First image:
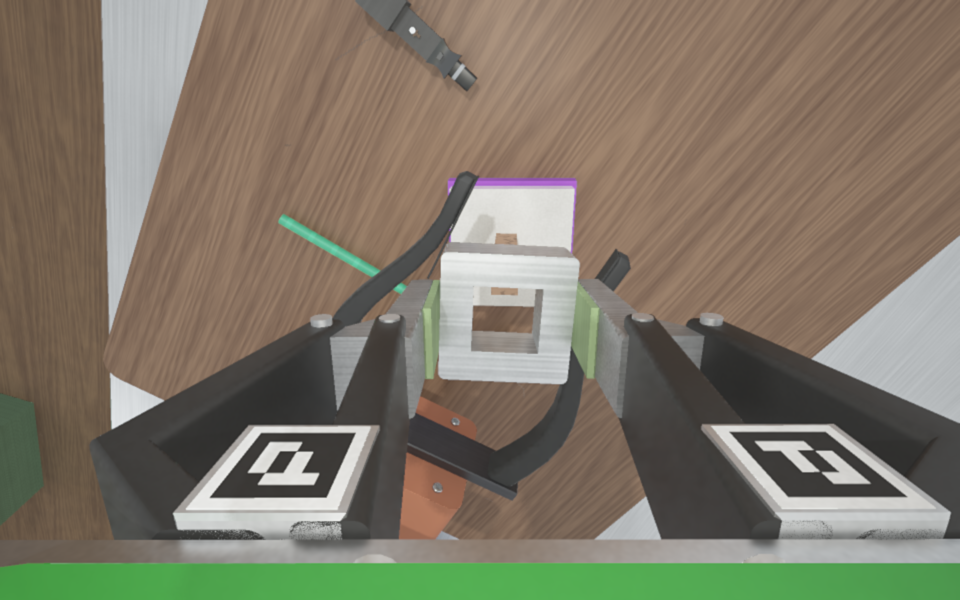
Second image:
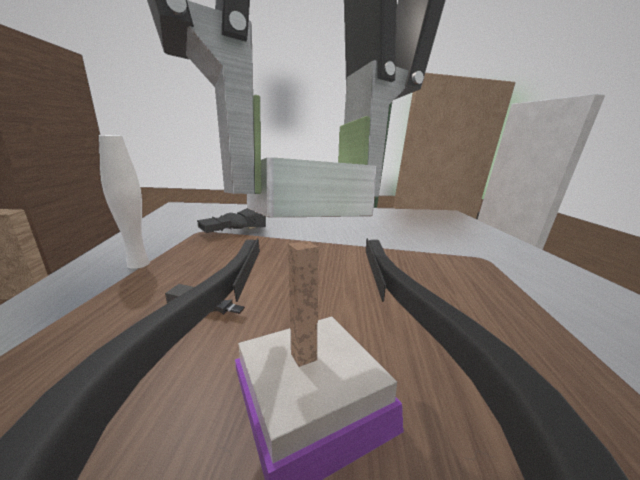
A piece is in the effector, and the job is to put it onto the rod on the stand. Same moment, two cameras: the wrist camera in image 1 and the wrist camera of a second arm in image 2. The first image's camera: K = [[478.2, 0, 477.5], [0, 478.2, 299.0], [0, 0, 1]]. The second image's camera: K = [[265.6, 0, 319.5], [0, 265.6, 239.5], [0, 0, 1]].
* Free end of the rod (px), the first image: [504, 282]
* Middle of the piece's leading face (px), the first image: [503, 303]
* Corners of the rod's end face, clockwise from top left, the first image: [491, 269], [518, 269], [517, 295], [490, 294]
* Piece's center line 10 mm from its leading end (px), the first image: [505, 312]
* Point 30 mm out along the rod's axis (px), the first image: [503, 314]
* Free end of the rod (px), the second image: [303, 245]
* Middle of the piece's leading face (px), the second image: [305, 211]
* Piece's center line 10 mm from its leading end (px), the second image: [305, 186]
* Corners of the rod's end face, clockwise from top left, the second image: [288, 243], [308, 241], [318, 247], [296, 250]
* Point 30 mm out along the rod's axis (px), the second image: [302, 173]
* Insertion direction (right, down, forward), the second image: [-0.01, 0.96, 0.28]
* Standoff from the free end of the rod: 14.9 mm
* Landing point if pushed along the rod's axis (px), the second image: [305, 246]
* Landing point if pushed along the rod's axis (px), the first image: [504, 288]
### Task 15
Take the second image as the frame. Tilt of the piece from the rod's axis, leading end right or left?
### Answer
Left
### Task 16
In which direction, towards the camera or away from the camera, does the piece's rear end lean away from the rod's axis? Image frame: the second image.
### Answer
Away
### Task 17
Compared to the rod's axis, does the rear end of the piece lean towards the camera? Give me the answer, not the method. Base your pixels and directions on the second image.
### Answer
No
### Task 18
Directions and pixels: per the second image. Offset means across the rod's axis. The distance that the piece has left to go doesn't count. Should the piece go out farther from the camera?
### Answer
Yes
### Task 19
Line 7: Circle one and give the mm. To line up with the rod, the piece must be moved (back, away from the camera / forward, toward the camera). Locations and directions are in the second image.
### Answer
Back, away from the camera, 2.1 mm
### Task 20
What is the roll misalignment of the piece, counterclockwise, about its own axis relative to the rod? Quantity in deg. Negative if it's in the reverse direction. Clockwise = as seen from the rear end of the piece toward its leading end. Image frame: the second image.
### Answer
-3
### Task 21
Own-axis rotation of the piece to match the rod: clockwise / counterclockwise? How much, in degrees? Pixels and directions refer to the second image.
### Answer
3° counterclockwise
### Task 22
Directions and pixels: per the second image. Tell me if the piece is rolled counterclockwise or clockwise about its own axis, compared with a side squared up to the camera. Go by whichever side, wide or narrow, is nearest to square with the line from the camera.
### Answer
Counterclockwise
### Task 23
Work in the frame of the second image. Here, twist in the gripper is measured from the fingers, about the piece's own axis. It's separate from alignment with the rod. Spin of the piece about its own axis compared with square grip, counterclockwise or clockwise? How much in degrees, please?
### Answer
3° clockwise
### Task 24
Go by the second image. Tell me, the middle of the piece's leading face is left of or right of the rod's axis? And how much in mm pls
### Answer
0.9 mm right
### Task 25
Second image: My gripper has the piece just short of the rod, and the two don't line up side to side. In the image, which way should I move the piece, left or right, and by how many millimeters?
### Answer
Left, 0.9 mm
